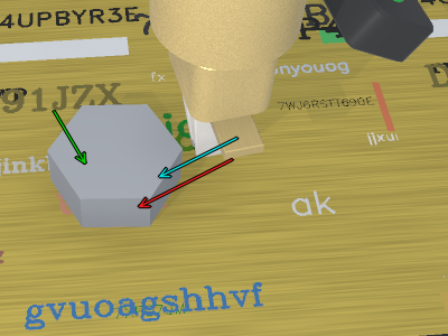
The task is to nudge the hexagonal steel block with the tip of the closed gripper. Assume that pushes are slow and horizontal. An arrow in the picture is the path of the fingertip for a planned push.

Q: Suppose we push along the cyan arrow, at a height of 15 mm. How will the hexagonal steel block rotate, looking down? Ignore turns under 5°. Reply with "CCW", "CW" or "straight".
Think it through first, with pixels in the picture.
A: The push goes from (236, 138) to (160, 176).
In the picture, it goes mostly left.
The center of mass is at (115, 164).
The push's line passes below the center of mass.
Pushing left, below the center of mass, turns it clockwise.
Answer: CW
